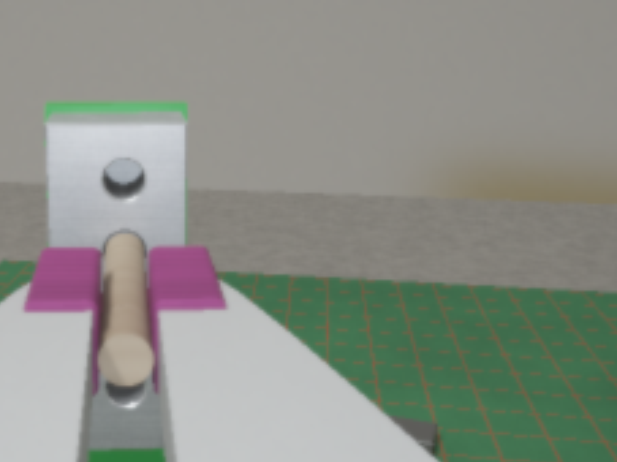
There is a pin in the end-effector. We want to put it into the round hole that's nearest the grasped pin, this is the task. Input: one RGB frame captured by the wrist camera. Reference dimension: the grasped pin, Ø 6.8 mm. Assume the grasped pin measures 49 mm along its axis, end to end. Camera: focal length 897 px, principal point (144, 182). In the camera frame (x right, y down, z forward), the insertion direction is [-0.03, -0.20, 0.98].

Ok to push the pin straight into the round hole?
Yes. It's lined up and straight, so slide it straight in.
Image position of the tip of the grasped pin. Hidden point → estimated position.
(124, 251)
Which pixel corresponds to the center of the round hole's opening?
(124, 251)
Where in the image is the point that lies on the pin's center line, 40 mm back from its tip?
(125, 334)
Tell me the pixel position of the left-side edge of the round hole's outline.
(104, 252)
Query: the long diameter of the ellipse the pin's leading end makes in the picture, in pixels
39 px
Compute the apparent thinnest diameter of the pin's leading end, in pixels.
37 px
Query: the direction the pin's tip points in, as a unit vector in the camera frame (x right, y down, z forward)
[-0.02, -0.20, 0.98]
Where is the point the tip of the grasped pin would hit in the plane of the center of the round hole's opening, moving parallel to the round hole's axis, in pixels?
(124, 251)
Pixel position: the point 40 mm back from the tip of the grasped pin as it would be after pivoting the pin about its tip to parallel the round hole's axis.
(127, 336)
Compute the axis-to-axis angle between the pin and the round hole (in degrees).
0°
